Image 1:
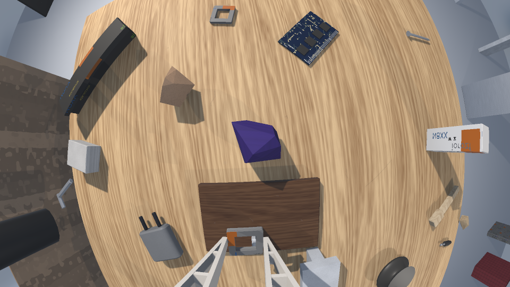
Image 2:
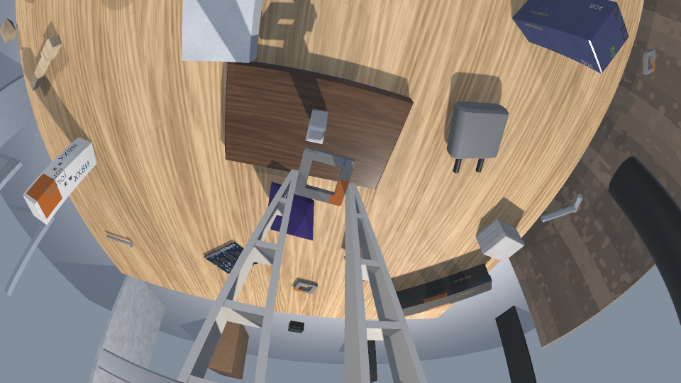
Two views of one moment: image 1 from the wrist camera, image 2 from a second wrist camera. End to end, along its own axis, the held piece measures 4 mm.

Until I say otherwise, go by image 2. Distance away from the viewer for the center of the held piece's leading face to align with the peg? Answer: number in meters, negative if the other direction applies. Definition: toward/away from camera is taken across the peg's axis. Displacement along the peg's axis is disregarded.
-0.0126
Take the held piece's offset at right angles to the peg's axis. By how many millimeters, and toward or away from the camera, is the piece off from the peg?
12.6 mm away from the camera.
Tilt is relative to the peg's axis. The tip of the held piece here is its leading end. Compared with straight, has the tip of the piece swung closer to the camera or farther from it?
farther
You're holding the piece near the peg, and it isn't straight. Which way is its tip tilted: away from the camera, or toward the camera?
away
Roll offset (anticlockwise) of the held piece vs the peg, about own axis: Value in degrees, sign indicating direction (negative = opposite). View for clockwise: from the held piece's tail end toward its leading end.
-2
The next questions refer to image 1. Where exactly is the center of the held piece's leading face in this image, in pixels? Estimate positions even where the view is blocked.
(245, 239)
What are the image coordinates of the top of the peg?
(257, 244)
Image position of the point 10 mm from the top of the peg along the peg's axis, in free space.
(257, 250)
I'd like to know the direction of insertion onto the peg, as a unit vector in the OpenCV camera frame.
[0.01, 0.01, 1.00]
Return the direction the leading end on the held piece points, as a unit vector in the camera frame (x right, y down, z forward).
[-0.09, -0.25, 0.96]
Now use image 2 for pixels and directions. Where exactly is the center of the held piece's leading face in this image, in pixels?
(324, 175)
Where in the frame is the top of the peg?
(315, 136)
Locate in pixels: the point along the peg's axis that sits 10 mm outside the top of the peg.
(313, 146)
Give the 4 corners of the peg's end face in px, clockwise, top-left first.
(310, 129), (323, 131), (320, 142), (307, 140)
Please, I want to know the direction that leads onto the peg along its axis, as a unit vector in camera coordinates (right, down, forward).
[0.00, -0.66, 0.75]
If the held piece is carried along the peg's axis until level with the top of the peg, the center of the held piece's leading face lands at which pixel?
(325, 158)
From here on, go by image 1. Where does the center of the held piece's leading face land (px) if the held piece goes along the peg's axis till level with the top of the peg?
(246, 231)
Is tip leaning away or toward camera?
toward
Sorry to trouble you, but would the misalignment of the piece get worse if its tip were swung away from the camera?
No
